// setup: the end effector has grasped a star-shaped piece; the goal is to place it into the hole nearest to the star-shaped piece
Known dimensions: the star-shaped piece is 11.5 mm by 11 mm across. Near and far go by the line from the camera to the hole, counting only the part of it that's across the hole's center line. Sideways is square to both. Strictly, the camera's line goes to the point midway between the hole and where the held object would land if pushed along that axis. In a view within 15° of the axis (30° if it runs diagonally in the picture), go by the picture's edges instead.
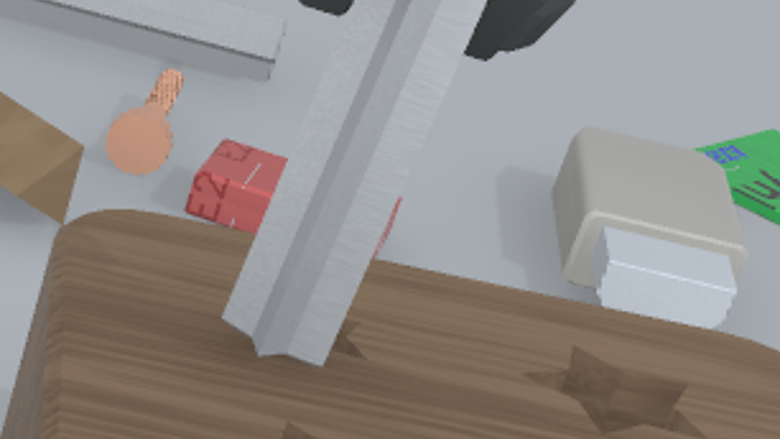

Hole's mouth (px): (307, 328)
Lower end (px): (276, 339)
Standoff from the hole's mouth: 0.8 mm
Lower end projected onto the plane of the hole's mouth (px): (274, 346)
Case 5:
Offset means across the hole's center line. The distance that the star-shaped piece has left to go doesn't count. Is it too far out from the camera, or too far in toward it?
Too far in toward the camera, 6.5 mm.
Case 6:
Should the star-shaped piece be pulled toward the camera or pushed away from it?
pushed
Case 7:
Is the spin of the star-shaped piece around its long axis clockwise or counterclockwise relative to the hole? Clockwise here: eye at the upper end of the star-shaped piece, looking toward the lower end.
Clockwise
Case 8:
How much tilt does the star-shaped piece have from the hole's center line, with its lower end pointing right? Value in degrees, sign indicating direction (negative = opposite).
-5
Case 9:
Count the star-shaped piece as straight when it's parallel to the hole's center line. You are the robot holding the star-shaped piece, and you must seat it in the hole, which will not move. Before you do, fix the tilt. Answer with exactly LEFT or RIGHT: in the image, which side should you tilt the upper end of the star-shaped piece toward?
LEFT
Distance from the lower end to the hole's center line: 7.1 mm
